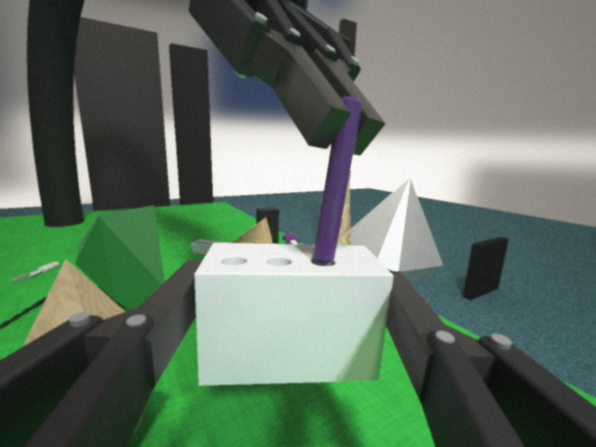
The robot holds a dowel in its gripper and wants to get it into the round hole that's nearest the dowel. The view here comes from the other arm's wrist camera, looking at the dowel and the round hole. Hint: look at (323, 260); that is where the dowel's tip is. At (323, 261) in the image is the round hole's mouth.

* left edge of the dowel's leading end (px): (315, 259)
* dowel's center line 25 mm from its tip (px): (333, 197)
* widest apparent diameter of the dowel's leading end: 15 px
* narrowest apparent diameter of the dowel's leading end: 4 px
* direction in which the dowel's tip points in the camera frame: [-0.14, 0.97, 0.20]
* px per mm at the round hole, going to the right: 2.5
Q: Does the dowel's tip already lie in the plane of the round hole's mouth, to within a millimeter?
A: yes
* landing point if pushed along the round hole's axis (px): (323, 261)
